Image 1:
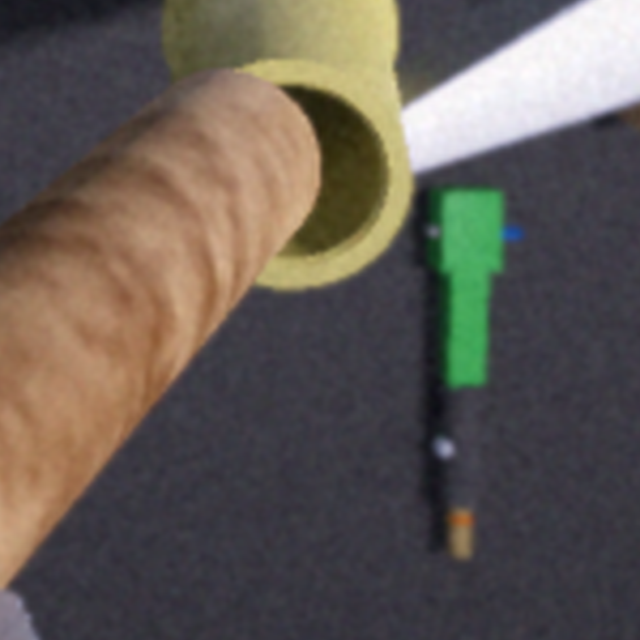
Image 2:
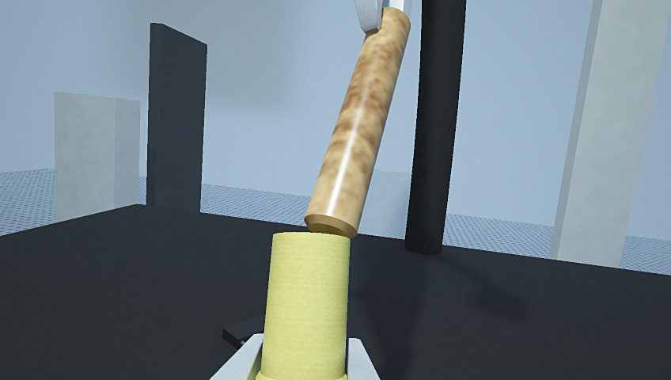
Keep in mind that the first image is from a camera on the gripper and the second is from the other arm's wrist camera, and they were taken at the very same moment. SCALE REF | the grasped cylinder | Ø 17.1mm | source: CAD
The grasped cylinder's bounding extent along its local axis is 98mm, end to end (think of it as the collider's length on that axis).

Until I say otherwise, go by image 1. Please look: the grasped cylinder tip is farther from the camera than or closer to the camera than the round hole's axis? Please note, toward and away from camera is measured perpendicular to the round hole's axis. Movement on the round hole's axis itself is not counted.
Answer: Closer
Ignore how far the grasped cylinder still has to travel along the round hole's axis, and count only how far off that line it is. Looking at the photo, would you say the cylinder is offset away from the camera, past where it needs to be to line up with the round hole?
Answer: No
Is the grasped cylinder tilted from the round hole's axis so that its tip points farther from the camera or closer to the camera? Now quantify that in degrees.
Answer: Farther, 6 degrees
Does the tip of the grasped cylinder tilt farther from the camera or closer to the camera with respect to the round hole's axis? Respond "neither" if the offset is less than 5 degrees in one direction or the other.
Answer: Farther
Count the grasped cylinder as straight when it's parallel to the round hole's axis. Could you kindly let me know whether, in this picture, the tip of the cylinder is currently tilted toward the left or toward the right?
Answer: The tip is tilted toward the right.
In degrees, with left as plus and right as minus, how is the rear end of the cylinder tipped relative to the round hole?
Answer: +17°
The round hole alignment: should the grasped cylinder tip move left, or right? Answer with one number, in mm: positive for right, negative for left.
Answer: 4.7
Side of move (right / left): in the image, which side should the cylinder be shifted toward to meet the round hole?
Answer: Right
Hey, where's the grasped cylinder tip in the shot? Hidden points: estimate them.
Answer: (235,153)
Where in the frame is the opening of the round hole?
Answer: (287,175)
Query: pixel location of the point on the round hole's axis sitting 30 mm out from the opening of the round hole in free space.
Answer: (297,330)
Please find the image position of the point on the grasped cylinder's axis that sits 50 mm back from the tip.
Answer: (31,357)
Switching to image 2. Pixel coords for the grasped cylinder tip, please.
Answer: (328,232)
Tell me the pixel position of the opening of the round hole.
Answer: (311,237)
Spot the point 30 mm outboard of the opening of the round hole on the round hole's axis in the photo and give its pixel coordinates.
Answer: (318,143)
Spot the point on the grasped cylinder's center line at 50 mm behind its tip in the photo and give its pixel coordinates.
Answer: (365,109)
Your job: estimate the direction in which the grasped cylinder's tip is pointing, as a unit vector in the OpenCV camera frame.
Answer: [-0.25, 0.86, -0.45]
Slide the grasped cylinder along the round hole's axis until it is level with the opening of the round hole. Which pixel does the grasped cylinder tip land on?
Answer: (328,239)
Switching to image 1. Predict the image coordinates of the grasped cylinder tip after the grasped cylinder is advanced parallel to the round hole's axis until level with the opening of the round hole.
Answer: (235,143)
